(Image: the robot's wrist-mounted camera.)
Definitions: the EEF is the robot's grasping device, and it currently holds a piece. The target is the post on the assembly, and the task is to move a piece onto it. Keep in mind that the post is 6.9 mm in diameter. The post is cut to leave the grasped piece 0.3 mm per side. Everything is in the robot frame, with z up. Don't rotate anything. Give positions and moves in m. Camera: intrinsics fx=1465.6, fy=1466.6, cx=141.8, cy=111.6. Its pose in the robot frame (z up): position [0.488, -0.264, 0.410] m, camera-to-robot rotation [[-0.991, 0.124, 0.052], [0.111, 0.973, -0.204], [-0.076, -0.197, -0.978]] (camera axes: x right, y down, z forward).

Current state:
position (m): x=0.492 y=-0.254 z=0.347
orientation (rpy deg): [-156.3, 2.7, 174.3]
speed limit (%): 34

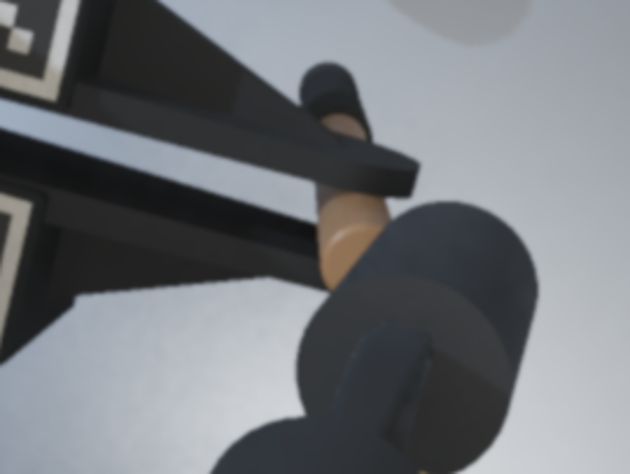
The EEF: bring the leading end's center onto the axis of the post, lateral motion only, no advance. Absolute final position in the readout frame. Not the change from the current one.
x=0.498 y=-0.255 z=0.347
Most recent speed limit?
34%
